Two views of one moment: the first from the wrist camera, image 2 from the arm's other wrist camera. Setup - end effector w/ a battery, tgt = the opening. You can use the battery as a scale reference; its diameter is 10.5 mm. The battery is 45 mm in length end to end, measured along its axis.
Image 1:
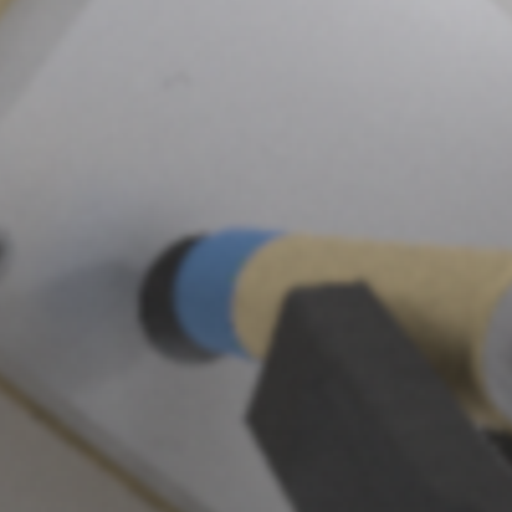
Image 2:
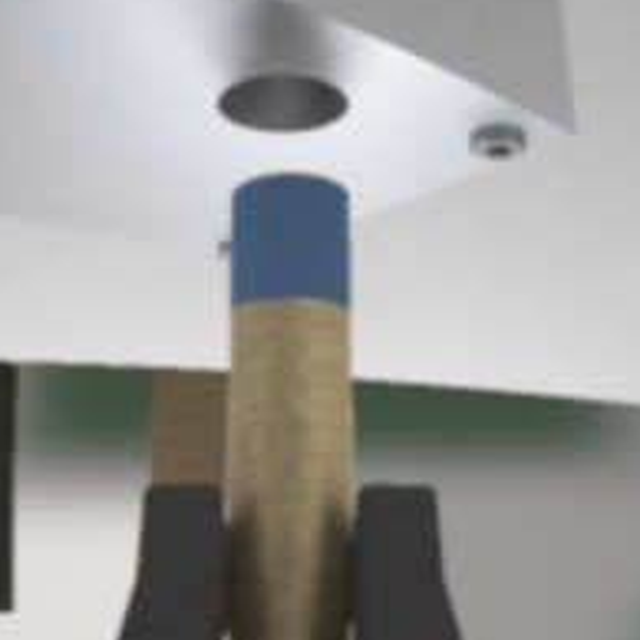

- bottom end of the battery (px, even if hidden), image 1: (230, 289)
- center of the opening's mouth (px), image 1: (198, 300)
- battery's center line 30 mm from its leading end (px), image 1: (421, 324)
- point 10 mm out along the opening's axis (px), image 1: (247, 311)
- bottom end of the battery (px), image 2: (290, 192)
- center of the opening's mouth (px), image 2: (282, 105)
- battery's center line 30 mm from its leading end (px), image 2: (289, 530)
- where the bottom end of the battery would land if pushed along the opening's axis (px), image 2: (290, 113)
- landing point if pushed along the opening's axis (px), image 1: (192, 282)
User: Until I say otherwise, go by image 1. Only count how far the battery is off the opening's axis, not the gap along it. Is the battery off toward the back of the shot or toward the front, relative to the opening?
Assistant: Toward the front
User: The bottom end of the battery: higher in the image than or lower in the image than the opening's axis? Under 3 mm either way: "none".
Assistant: none
